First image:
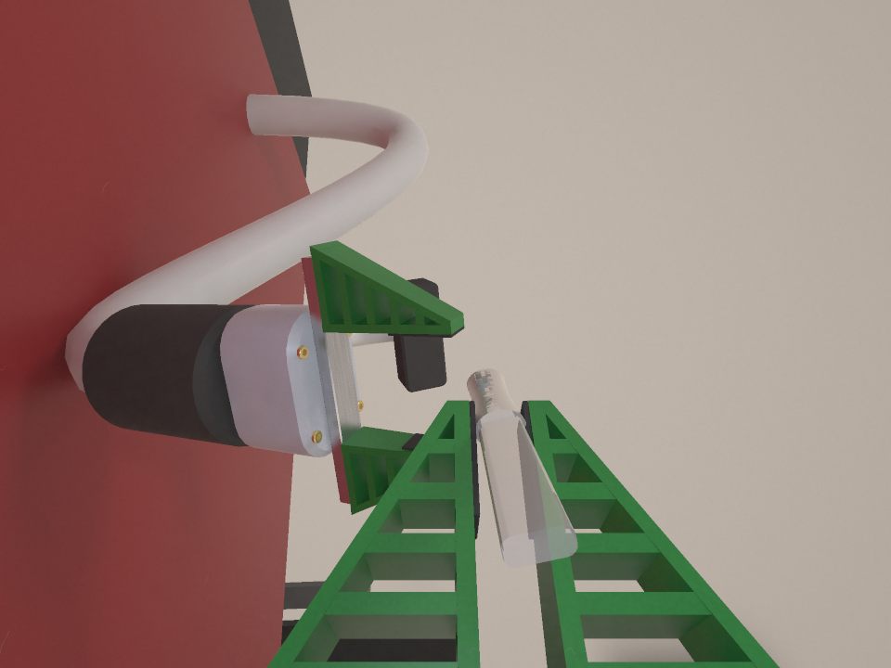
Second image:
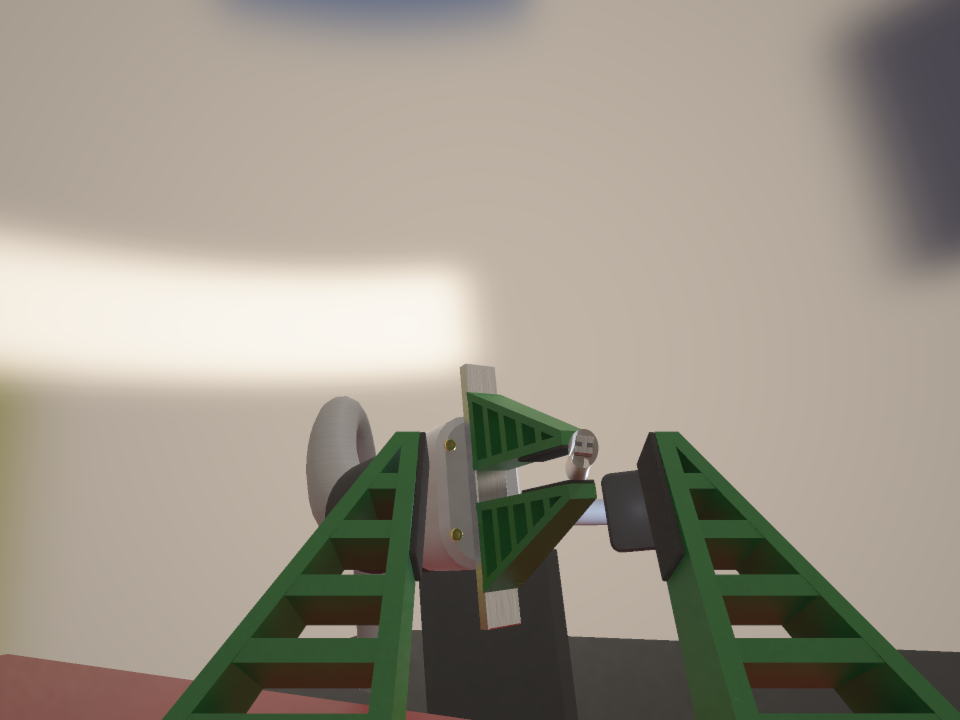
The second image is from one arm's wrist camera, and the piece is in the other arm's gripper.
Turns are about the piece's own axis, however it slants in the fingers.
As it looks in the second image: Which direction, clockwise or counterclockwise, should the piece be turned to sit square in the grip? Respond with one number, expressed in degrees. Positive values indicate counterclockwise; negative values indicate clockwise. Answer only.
+13
